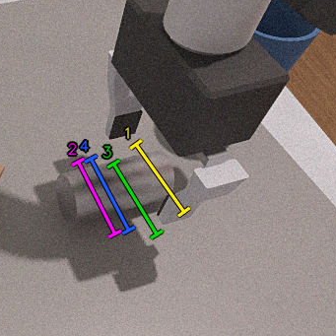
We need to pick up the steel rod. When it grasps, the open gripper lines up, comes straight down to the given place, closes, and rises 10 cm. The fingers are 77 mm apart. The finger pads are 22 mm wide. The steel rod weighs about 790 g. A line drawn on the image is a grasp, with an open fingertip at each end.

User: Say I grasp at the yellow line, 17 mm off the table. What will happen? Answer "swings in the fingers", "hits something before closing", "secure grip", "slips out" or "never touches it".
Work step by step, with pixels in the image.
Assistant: Open fingertips: [136, 144] and [184, 211]
Way in: clear.
The fingers overlap it by 22 mm from their tips.
Width at the pads: 39 mm
Once gripped, the pads press on it head-on.
Weight: about 790 g
Center of mass: [113, 187], 38 mm horizontally from the middle of where it's gripped
That's more twist than the pads can resist.
Answer: swings in the fingers
